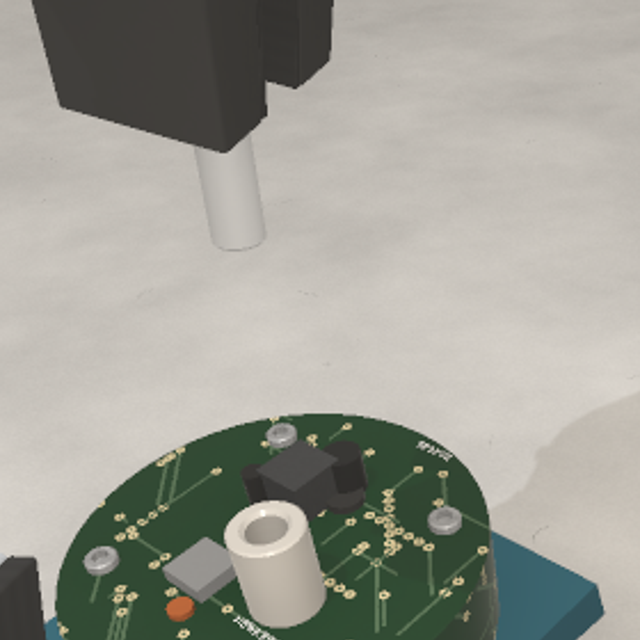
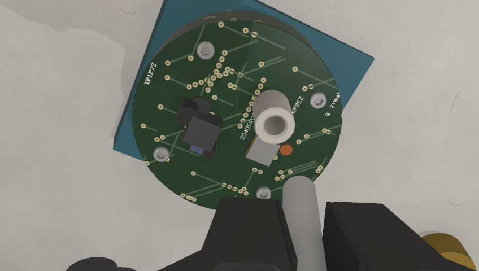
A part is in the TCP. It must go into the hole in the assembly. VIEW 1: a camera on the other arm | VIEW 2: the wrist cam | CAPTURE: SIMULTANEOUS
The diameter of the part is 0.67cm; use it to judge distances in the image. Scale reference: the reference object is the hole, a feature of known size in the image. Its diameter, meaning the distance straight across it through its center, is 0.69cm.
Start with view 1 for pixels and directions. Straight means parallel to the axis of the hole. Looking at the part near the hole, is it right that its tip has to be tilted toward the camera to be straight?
No

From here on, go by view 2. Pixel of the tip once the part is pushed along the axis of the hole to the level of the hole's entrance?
(277, 99)

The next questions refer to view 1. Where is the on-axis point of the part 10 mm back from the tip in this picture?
(225, 160)

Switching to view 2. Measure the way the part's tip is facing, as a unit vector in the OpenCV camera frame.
[0.10, -0.42, 0.90]

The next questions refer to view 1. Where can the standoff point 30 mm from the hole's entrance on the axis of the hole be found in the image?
(215, 366)

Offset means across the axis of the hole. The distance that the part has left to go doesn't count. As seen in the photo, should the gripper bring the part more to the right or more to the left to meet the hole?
It should bring it more to the left.

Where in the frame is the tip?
(239, 241)

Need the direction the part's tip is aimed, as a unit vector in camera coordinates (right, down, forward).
[0.03, 0.78, 0.62]

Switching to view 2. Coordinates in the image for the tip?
(299, 188)

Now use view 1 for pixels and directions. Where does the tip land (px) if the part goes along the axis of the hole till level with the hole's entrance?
(318, 535)

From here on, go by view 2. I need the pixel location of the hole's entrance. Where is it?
(274, 126)

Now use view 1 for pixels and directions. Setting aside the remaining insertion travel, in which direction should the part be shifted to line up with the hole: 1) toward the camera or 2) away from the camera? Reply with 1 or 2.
2

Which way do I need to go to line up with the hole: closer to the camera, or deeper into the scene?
Deeper into the scene.

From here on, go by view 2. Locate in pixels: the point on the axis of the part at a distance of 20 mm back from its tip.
(303, 254)

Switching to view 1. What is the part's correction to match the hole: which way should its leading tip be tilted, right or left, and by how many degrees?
Right, 5 degrees

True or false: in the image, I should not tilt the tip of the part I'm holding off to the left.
True

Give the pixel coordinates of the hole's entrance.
(265, 526)

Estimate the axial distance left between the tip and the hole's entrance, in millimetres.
49.5 mm
